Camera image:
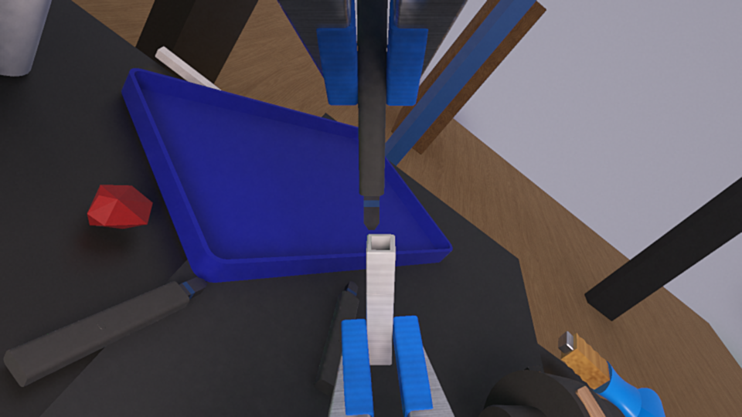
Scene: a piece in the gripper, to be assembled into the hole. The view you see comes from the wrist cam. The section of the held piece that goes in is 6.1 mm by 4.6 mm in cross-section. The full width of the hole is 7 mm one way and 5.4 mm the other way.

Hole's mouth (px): (380, 243)
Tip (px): (371, 227)
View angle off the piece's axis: 57.1°
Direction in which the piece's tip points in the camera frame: [0.00, 0.86, 0.51]
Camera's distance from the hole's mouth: 13.2 cm
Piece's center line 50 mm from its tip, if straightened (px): (372, 58)
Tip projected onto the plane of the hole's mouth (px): (371, 228)
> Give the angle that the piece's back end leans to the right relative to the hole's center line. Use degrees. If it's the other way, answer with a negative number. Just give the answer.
0.0
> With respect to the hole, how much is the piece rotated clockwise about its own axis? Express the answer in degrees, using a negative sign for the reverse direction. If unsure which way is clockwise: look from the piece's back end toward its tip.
-1.1
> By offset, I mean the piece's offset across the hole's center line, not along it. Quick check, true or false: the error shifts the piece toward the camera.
False
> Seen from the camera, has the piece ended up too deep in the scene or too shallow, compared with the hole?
Too deep
